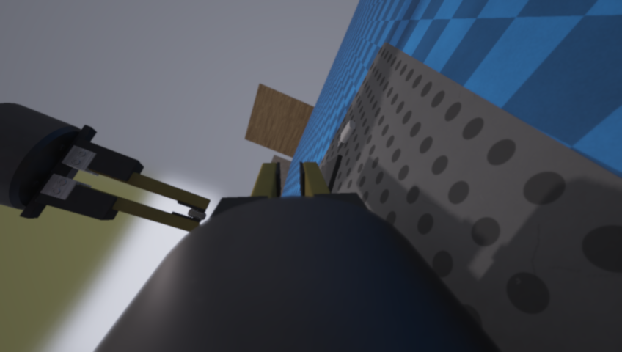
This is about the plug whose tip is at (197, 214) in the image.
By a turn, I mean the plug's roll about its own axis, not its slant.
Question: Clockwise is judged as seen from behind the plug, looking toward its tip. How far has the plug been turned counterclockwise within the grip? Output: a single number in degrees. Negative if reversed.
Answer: +1
